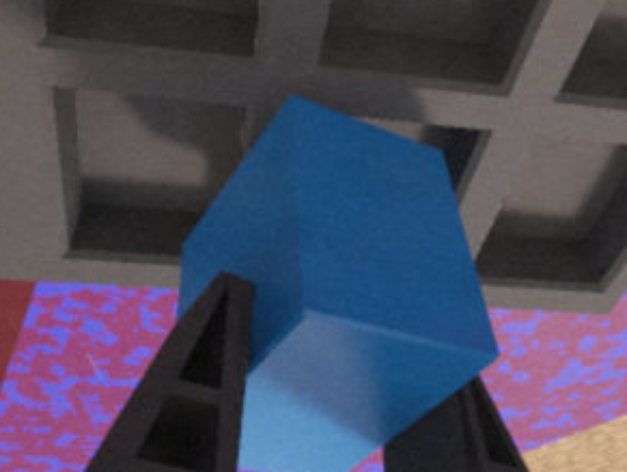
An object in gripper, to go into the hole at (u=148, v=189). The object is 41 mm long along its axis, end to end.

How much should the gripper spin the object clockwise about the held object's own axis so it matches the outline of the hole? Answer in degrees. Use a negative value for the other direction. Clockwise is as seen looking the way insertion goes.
-21
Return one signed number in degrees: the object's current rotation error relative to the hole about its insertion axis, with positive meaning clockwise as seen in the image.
21
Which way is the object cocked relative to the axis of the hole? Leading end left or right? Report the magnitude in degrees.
left, 3°
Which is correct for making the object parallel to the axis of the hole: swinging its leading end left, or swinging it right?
right
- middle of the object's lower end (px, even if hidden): [307, 196]
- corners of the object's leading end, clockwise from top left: [292, 95], [436, 149], [319, 274], [188, 239]
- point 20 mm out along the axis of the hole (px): [128, 281]
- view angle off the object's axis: 51°
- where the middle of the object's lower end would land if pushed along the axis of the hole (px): [307, 191]
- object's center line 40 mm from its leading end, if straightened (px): [310, 408]
